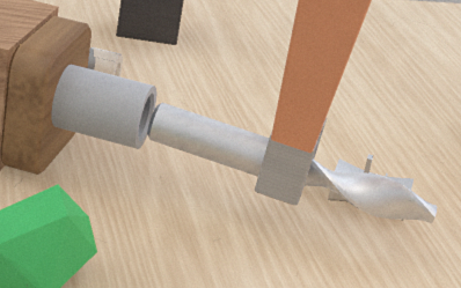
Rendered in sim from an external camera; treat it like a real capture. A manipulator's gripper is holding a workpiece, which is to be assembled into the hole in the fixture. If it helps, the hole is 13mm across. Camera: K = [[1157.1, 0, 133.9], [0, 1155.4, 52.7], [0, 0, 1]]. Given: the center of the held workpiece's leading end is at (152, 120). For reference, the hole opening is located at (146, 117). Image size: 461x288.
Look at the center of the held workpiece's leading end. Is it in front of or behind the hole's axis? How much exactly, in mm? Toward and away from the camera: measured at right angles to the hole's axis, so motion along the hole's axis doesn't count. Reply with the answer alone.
Behind, 0.2 mm
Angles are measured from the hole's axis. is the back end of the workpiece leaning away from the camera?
yes
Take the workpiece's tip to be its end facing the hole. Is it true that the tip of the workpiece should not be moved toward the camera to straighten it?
Yes
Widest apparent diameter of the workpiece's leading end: 31 px
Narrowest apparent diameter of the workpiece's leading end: 5 px
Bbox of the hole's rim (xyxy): [139, 96, 153, 138]
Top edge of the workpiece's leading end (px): (157, 105)
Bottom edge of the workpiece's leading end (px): (147, 135)
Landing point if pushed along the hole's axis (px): (146, 118)
